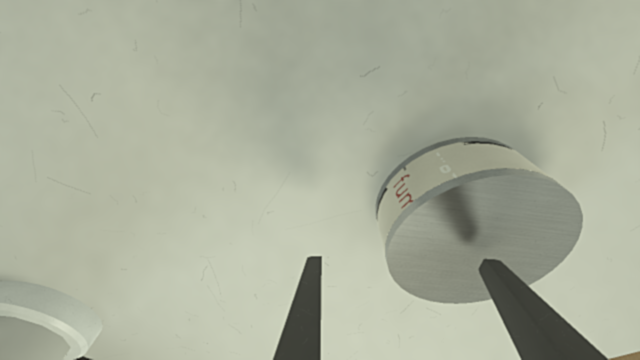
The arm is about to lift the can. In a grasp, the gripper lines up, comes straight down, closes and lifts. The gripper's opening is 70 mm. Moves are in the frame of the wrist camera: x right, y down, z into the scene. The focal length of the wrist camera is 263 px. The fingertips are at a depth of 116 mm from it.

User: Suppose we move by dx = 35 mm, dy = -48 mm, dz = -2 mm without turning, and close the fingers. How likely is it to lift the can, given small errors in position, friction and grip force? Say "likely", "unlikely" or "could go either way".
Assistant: unlikely

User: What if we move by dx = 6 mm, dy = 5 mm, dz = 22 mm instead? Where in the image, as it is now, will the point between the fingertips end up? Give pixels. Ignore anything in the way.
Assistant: (399, 260)

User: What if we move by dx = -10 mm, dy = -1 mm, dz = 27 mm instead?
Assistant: (366, 246)

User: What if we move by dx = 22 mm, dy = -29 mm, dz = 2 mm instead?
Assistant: (448, 197)

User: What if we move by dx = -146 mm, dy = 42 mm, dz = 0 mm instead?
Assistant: (71, 358)
